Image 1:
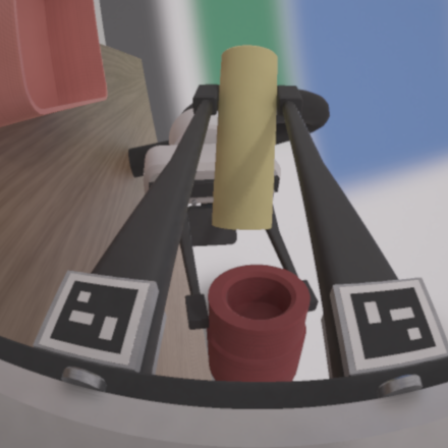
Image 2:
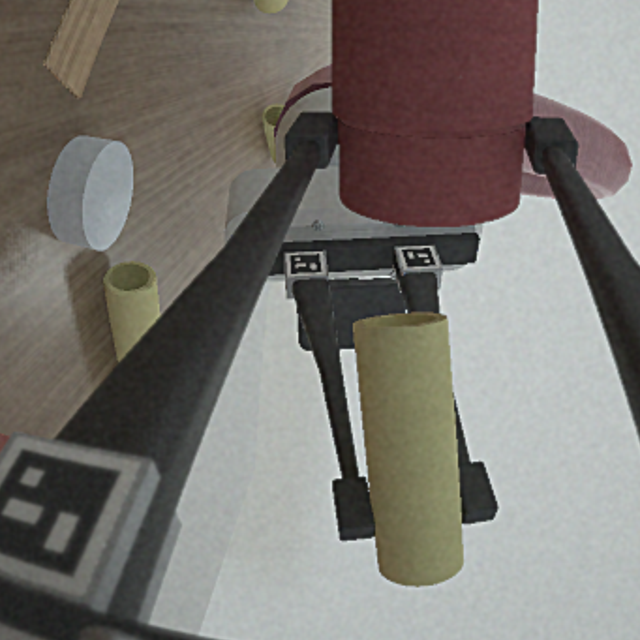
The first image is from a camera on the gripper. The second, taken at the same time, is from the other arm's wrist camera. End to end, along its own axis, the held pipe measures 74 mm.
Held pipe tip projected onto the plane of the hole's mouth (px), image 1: (240, 283)
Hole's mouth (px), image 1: (259, 293)
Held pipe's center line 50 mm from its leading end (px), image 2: (414, 493)
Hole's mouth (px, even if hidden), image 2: (429, 194)
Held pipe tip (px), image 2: (400, 320)
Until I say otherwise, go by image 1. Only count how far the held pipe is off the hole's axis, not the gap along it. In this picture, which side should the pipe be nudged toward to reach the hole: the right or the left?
It should be nudged toward the right.
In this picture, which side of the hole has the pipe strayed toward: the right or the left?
It has strayed toward the left.
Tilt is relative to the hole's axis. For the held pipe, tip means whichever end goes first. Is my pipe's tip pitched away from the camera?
No.
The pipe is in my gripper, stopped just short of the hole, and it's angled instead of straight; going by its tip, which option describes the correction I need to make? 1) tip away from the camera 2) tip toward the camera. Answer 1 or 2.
1
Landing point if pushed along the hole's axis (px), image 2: (401, 205)
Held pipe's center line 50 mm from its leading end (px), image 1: (247, 108)
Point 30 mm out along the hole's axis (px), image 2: (426, 299)
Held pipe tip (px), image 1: (241, 225)
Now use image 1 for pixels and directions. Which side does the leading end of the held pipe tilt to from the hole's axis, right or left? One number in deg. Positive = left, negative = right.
0.4
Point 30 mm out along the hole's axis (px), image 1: (262, 238)
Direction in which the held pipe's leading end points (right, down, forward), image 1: [-0.05, 1.00, -0.08]
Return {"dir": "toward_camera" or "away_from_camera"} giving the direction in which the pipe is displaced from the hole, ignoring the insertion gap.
{"dir": "away_from_camera"}
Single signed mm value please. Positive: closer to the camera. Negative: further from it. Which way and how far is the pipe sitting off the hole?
-7.0
